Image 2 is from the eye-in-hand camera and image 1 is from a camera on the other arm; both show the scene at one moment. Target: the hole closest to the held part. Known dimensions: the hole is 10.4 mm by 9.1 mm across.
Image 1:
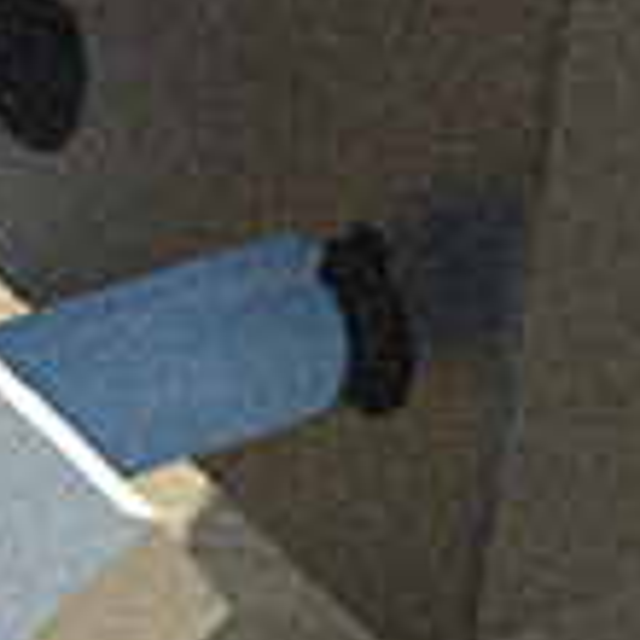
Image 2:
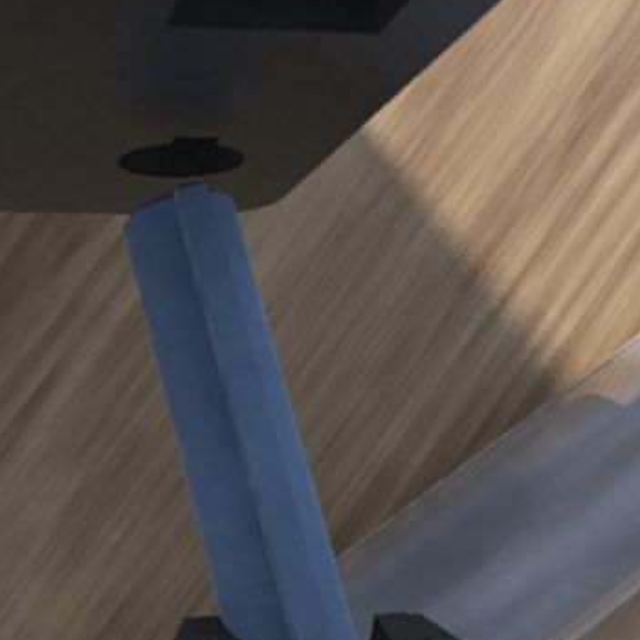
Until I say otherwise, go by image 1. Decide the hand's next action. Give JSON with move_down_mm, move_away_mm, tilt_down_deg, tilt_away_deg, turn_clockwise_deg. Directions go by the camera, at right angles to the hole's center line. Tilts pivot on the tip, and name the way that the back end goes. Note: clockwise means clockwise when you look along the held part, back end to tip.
{"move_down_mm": 0.8, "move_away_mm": 0.0, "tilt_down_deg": -1, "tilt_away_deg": 14, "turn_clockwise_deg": 0}
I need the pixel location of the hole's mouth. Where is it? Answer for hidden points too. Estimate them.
(359, 329)
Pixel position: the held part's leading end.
(291, 334)
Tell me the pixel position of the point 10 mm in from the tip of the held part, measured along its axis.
(147, 382)
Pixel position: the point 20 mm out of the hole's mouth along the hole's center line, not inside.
(8, 442)
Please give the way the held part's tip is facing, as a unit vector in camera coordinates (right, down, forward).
[0.68, -0.28, 0.67]
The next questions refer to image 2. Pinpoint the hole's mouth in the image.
(180, 161)
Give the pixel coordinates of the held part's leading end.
(176, 209)
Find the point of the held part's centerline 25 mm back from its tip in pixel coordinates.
(270, 562)
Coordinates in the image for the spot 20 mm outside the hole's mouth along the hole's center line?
(187, 442)
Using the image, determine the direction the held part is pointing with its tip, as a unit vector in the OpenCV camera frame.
[-0.22, -0.92, 0.31]
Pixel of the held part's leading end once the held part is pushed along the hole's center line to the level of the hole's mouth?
(175, 158)
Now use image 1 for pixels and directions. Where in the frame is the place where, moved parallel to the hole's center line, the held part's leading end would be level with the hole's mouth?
(354, 313)
